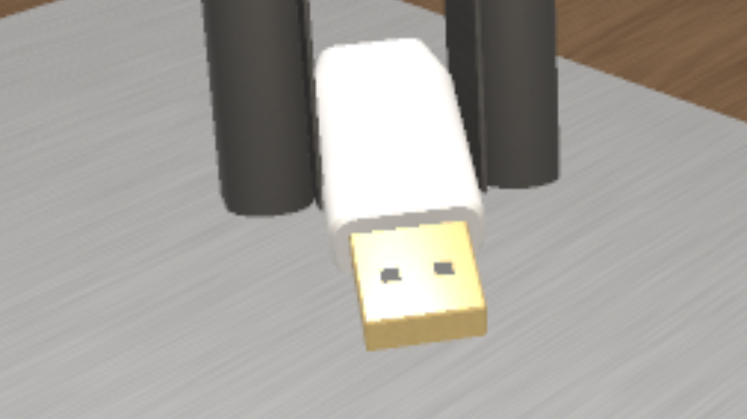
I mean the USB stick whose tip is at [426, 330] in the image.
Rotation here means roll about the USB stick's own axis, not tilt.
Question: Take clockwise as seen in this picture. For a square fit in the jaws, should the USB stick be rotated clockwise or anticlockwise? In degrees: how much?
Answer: 5° clockwise
